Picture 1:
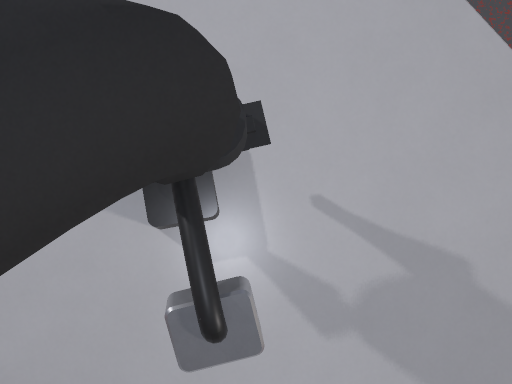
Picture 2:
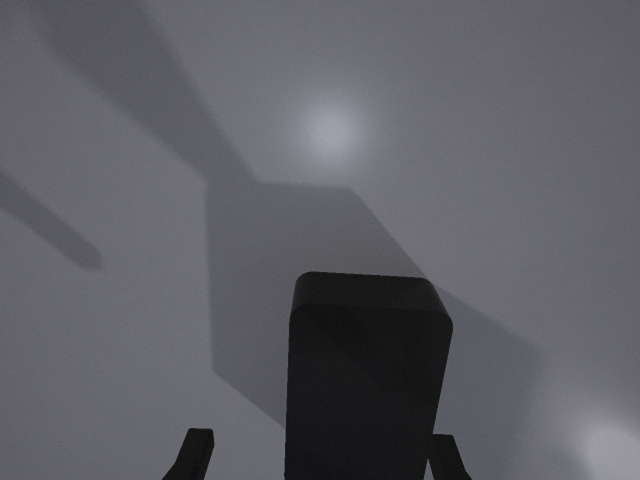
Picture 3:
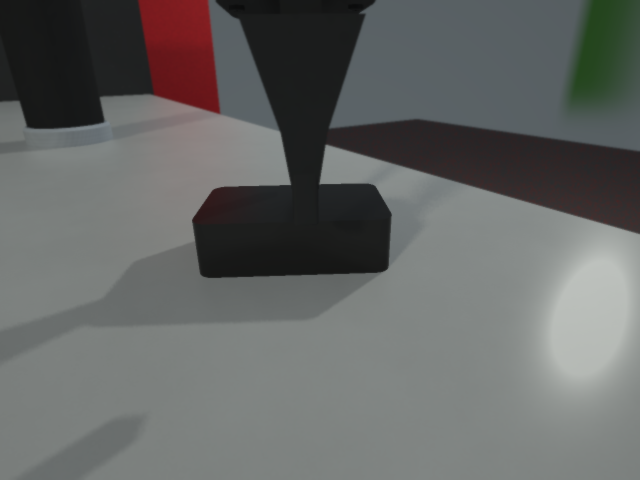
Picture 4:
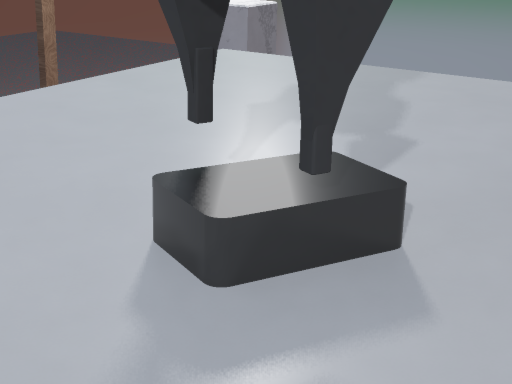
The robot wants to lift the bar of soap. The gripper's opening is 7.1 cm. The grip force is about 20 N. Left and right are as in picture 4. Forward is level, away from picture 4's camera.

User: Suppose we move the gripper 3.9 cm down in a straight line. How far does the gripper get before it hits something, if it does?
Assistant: About 1.2 cm
